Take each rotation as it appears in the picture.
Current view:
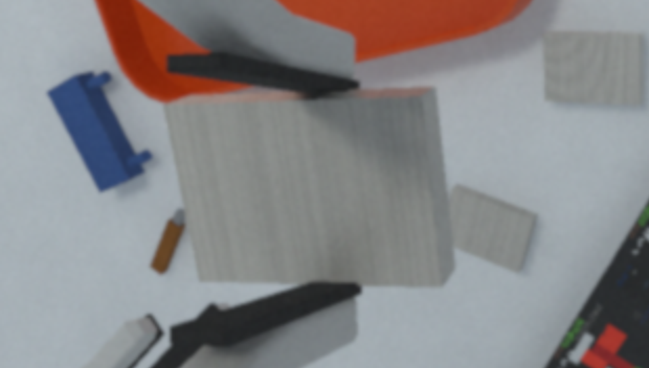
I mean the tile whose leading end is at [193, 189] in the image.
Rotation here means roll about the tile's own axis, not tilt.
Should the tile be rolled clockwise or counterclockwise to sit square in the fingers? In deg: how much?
16° clockwise
